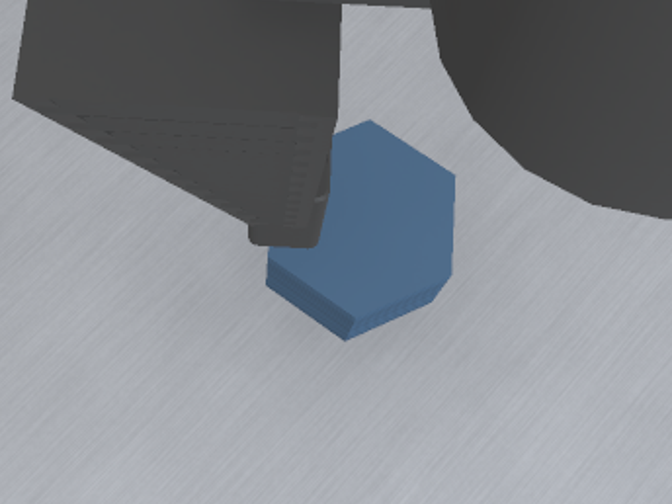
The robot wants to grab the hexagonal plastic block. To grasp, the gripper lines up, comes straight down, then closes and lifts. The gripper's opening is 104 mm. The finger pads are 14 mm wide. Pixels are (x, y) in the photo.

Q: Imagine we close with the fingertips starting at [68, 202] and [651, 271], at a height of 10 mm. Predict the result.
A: It's held firmly, and lifts cleanly.
